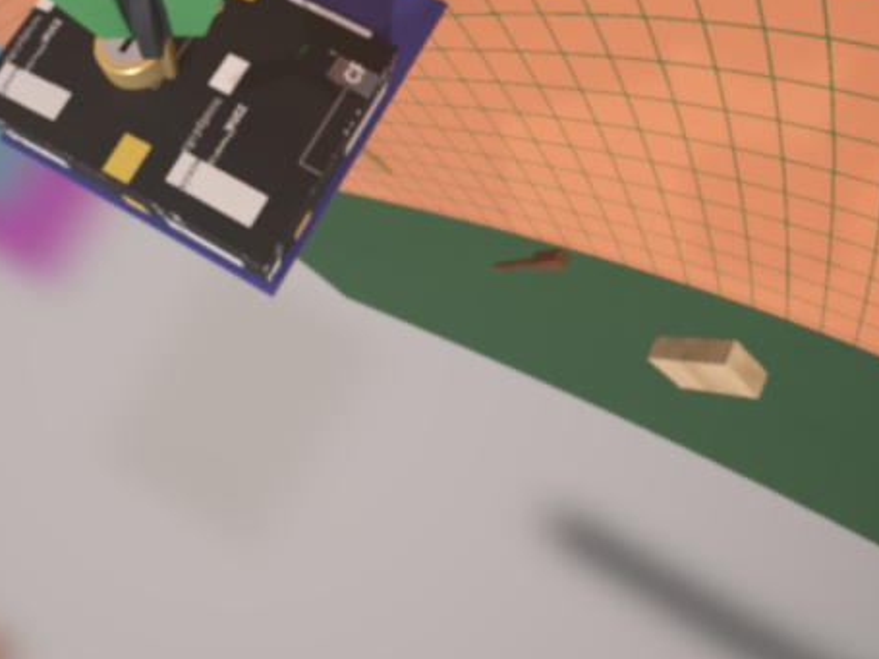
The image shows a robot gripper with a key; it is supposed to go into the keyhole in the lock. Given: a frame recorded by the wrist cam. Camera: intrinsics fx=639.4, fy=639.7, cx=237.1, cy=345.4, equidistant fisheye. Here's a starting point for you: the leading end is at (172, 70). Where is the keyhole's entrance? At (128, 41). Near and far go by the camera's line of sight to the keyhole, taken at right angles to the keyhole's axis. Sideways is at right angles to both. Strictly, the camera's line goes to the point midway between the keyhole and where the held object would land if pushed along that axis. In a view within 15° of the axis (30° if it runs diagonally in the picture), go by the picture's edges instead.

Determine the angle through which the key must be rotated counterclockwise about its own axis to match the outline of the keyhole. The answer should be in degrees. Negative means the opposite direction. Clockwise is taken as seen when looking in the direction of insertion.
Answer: -31
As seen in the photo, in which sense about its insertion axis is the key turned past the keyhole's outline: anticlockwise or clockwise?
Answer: anticlockwise
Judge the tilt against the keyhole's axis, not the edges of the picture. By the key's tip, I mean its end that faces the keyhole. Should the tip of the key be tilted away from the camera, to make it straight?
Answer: No
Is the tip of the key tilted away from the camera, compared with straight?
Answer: Yes
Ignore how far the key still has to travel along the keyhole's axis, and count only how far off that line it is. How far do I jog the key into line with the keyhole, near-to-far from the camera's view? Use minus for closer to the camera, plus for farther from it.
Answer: +16.7 mm
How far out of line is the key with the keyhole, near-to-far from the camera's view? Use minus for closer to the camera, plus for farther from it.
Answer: -16.7 mm
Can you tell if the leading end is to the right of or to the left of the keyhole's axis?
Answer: right
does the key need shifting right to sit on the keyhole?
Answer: no
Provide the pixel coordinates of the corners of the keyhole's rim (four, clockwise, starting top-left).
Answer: (133, 28), (140, 31), (124, 53), (117, 50)
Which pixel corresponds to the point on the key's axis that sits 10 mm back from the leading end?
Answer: (167, 49)
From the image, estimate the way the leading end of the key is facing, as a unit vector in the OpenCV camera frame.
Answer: [0.00, 0.00, 1.00]
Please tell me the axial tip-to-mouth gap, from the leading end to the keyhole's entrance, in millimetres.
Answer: 7.9 mm
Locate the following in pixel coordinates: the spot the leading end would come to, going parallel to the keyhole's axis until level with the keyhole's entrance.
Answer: (178, 85)
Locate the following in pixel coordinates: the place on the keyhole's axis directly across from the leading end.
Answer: (120, 24)
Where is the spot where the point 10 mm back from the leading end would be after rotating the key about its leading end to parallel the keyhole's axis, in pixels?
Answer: (163, 48)
